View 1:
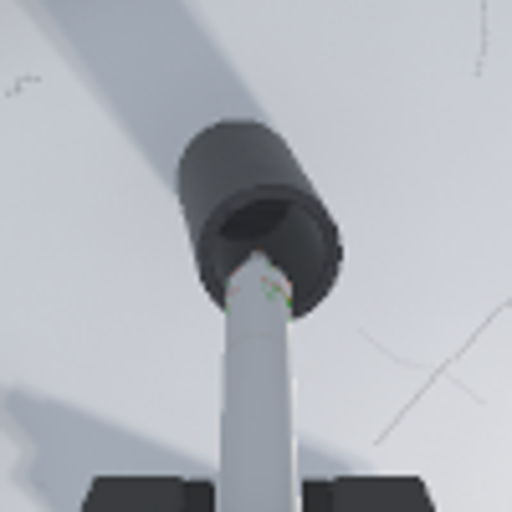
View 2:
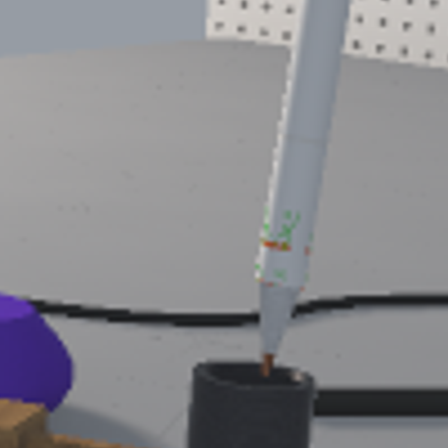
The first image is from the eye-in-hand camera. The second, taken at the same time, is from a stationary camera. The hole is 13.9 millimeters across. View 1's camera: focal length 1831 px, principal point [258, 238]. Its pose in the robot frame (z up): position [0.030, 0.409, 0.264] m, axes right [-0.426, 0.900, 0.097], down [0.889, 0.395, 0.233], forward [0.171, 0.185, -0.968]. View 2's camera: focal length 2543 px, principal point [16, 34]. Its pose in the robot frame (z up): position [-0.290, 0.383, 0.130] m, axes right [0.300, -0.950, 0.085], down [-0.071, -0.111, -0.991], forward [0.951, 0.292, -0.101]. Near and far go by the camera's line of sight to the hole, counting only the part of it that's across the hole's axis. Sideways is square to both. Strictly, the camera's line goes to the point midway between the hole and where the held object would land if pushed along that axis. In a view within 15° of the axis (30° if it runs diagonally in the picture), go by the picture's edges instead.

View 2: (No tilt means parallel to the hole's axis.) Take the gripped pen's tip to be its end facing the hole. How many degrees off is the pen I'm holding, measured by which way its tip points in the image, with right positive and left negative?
-4°

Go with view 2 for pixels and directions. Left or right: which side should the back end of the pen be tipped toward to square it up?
Left

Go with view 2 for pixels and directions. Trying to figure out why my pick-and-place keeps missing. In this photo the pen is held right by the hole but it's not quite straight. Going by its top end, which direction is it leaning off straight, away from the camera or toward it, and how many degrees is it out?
Away from the camera, 8°

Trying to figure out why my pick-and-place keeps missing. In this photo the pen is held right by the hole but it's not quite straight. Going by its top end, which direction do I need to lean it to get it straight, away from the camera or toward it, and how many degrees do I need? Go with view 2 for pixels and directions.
Toward the camera, 8°

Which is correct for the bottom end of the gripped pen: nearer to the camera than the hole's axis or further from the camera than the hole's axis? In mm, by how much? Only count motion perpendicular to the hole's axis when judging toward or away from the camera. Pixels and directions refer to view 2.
nearer, 0.2 mm

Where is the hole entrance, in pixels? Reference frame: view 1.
[269, 255]

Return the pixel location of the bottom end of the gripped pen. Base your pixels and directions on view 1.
[258, 251]

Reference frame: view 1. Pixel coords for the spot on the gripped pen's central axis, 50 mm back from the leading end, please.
[258, 430]

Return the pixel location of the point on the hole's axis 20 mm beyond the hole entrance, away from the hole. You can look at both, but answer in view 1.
[287, 298]

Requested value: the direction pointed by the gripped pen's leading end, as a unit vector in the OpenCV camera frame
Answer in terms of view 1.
[0.00, -0.34, 0.94]

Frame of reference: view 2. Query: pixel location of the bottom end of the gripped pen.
[265, 375]

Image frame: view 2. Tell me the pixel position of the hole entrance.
[254, 374]

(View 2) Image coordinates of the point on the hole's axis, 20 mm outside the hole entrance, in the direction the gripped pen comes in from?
[267, 240]

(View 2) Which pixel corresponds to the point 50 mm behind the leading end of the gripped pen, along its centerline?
[320, 36]

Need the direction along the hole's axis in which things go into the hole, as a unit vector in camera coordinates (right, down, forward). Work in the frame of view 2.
[-0.08, 0.99, 0.10]

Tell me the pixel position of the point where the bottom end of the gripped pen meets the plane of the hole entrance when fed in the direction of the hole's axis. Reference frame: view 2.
[265, 376]

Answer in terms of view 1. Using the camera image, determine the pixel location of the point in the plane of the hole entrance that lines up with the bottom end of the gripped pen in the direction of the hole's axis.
[257, 250]

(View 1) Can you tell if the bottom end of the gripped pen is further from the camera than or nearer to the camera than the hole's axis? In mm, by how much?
nearer, 1.1 mm
